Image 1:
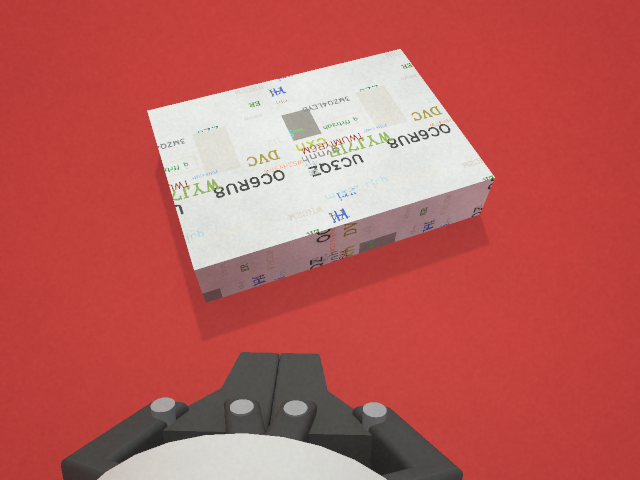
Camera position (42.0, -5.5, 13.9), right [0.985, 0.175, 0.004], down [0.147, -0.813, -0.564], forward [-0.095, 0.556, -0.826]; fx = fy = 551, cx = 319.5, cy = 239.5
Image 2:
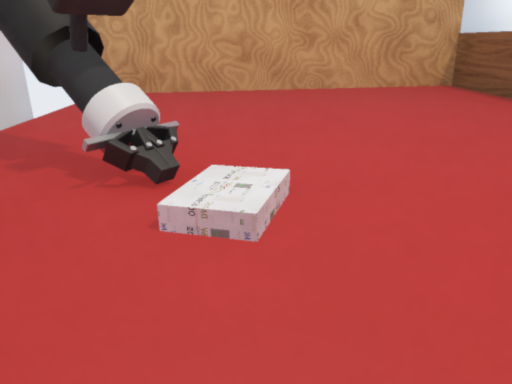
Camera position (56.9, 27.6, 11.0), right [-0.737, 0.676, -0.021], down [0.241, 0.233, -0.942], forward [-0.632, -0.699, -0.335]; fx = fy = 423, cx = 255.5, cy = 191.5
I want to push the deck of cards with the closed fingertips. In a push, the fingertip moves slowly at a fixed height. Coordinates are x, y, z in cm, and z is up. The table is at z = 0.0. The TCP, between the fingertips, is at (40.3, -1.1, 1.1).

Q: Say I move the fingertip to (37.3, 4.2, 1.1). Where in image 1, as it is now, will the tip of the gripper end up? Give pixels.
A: (217, 195)

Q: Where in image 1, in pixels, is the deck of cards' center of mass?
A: (313, 162)

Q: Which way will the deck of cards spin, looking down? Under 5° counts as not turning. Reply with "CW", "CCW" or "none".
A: CW

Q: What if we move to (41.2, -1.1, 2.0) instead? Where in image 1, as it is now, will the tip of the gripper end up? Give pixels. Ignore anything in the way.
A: (313, 375)

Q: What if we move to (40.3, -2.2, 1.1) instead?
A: (270, 428)
